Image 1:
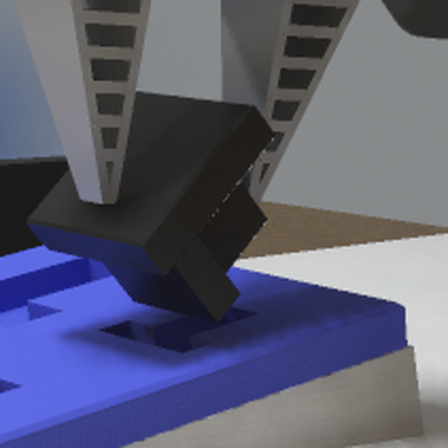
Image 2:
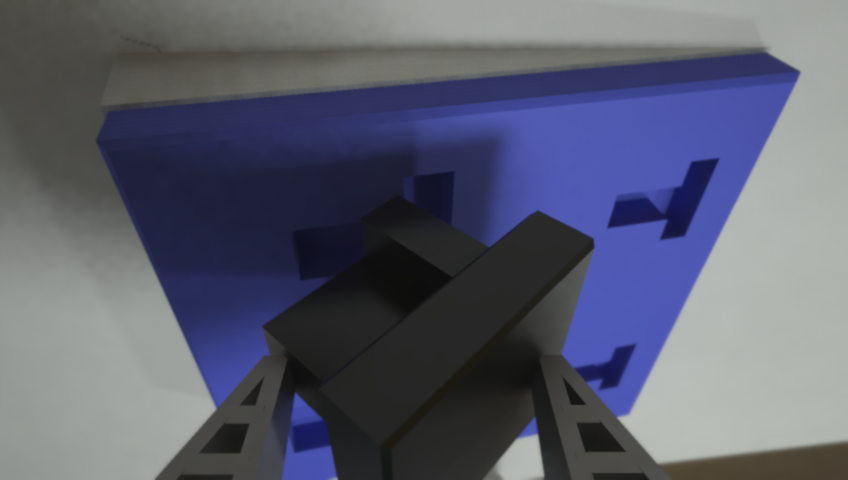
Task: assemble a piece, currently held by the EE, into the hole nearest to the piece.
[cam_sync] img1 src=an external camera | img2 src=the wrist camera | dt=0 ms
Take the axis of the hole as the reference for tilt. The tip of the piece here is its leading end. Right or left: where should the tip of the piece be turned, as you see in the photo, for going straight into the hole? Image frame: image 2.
right
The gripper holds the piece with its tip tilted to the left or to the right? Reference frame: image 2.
The tip is tilted to the left.
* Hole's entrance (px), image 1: (191, 324)
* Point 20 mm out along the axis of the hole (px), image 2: (389, 304)
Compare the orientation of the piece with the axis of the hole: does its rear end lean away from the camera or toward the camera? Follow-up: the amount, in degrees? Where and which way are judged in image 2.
Away, 3 degrees
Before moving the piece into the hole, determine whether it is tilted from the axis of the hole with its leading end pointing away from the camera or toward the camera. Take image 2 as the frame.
Toward
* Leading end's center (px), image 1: (214, 265)
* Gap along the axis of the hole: 15.4 mm
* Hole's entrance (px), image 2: (375, 245)
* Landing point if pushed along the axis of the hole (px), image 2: (331, 253)
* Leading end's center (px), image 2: (337, 298)
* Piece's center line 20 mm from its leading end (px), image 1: (179, 219)
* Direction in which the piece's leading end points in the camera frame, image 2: [-0.74, -0.46, 0.50]
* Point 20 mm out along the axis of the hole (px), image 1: (185, 258)
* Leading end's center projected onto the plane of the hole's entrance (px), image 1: (218, 315)
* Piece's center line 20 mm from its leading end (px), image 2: (401, 347)
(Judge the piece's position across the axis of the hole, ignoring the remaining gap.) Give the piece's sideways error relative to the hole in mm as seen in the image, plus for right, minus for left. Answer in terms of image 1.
+8.3 mm
